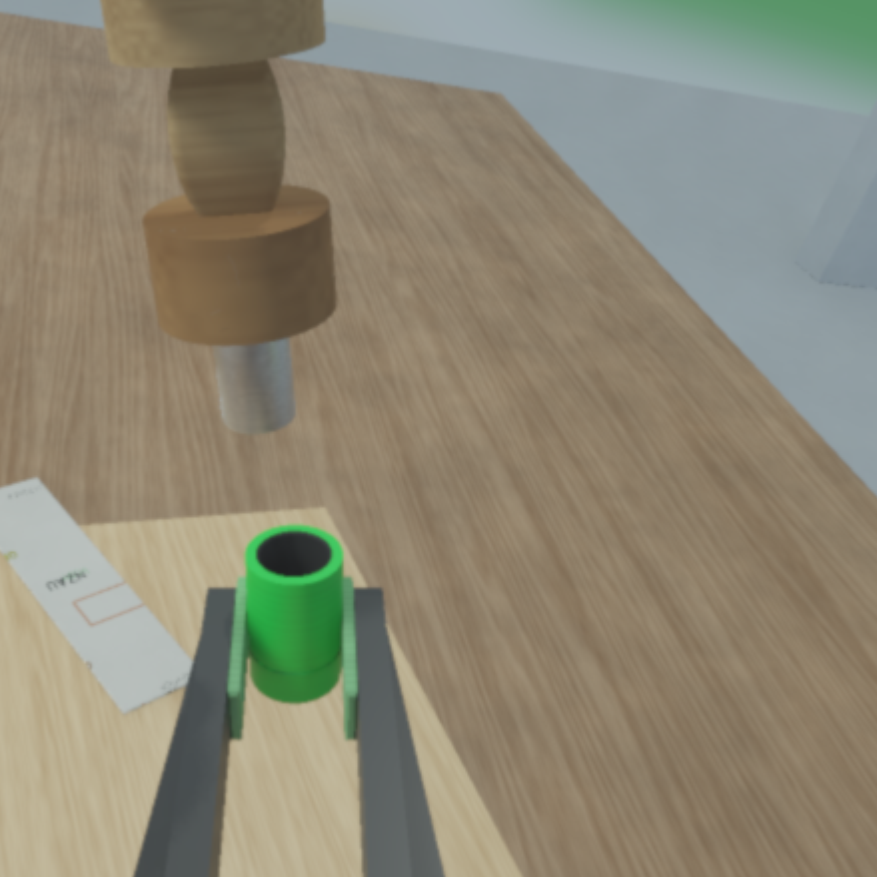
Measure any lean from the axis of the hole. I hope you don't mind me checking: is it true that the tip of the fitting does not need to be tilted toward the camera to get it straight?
Yes
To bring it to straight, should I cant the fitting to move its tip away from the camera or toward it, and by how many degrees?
Tip away from the camera, 2°
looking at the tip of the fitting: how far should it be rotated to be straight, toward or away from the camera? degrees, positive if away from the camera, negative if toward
+2°
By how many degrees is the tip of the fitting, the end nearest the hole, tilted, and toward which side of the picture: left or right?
4° to the right
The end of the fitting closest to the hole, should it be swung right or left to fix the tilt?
It should be swung left.
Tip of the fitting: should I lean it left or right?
Left.
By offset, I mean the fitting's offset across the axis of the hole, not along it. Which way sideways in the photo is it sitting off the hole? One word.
left
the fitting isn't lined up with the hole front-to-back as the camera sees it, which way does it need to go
forward, toward the camera
